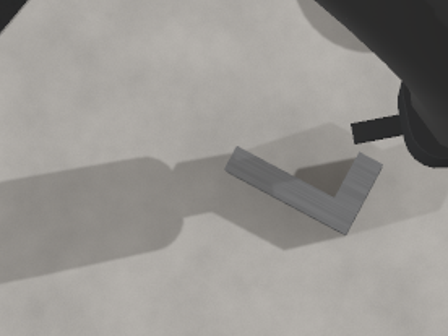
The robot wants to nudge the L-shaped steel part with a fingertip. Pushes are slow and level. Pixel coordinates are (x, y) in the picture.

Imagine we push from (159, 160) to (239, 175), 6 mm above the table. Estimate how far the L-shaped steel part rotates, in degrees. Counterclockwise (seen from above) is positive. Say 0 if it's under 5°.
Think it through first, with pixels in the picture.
In the picture, it goes mostly right.
The center of mass is at (310, 189).
The push's line passes through the center of mass.
Pushing right, through the center of mass, slides it with almost no turn.
Answer: 0
